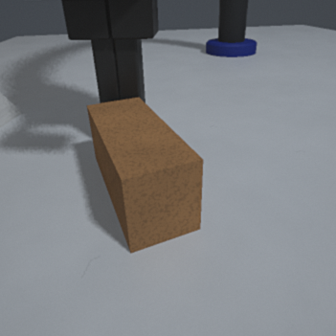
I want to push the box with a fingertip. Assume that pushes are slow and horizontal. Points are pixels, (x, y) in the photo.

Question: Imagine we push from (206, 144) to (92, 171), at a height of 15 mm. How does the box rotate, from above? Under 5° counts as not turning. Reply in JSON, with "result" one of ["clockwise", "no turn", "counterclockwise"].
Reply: {"result": "counterclockwise"}
